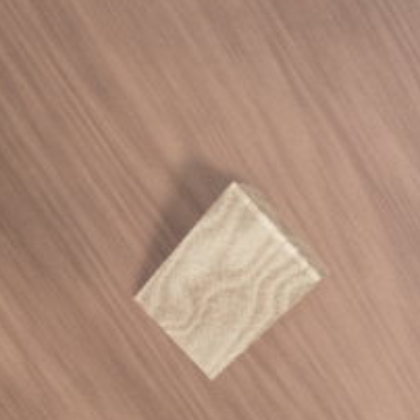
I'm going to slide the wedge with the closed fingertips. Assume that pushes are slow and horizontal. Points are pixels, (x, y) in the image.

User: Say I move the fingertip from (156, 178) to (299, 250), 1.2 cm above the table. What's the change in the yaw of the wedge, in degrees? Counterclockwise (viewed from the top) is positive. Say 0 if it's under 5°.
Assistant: -51
